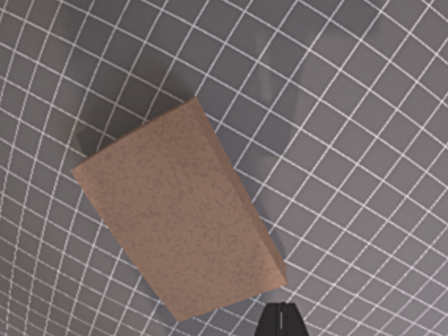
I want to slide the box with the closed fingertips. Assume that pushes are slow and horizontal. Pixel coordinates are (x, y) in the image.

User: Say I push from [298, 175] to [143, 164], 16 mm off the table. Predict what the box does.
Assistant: It slides, and turns counterclockwise by about 35° (seen from above).

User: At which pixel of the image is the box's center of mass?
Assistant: [183, 221]
